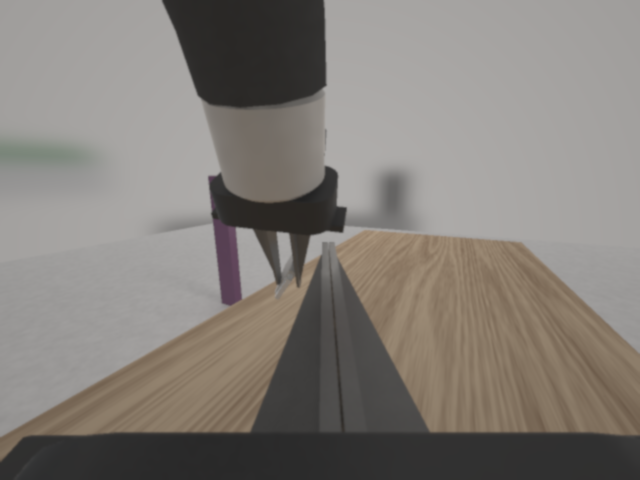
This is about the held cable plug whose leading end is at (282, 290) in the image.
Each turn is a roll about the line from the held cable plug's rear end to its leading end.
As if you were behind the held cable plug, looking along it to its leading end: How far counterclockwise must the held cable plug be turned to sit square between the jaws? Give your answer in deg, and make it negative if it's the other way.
-26
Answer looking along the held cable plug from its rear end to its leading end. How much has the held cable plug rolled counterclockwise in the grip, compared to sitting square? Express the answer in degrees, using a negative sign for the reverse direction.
+26
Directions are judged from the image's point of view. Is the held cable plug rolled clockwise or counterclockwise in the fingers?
Clockwise
